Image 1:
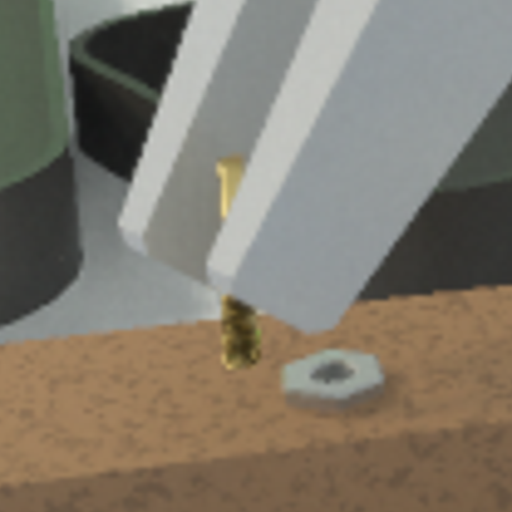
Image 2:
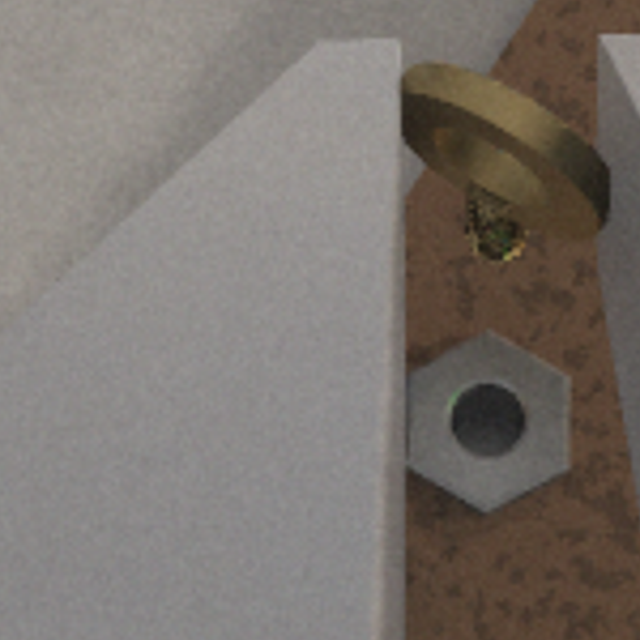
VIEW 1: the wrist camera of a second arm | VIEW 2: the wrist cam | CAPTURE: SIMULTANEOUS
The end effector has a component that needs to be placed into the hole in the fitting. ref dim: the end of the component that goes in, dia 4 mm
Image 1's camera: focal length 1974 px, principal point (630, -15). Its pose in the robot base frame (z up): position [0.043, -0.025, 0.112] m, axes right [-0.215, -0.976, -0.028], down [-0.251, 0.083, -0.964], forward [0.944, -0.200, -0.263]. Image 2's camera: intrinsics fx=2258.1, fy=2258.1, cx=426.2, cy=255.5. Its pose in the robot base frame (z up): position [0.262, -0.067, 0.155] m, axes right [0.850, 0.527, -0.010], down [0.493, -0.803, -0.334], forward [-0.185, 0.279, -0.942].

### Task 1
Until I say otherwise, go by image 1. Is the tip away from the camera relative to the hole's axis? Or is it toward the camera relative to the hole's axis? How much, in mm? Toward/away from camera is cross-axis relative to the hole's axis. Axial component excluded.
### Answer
5.3 mm toward
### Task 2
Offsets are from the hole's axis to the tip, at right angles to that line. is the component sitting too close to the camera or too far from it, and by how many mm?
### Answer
too close to the camera, 5.3 mm
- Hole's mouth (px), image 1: (332, 371)
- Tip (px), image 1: (242, 362)
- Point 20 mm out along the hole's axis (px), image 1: (319, 200)
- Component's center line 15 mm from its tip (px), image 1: (235, 228)
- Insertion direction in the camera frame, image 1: [0.03, 0.96, 0.26]
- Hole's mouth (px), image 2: (487, 417)
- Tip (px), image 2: (496, 234)
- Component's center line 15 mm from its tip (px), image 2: (502, 153)
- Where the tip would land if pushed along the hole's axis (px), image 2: (495, 259)
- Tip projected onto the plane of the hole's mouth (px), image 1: (246, 403)
